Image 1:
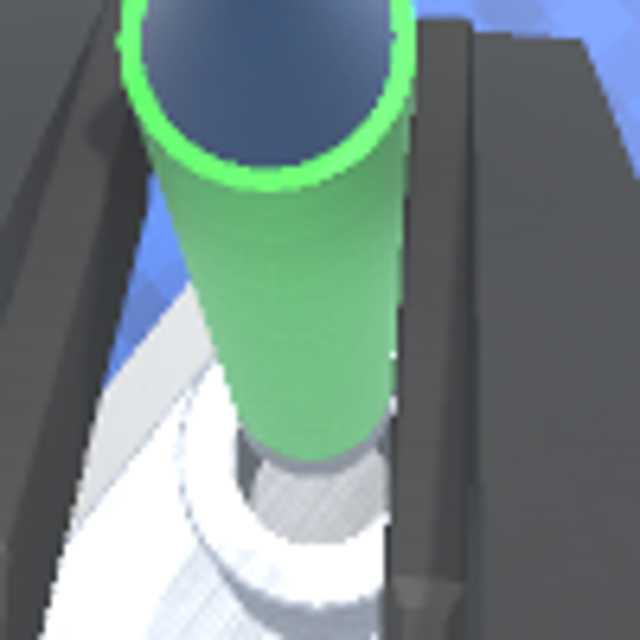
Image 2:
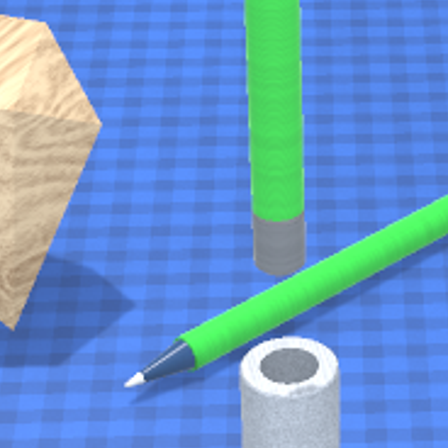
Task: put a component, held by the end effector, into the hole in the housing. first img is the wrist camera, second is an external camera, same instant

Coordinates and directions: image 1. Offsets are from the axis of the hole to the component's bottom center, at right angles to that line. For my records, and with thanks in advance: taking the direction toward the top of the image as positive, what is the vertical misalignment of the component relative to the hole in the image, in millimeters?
+1.6 mm
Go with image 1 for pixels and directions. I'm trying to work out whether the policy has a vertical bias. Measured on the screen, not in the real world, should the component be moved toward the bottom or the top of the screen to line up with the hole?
Bottom
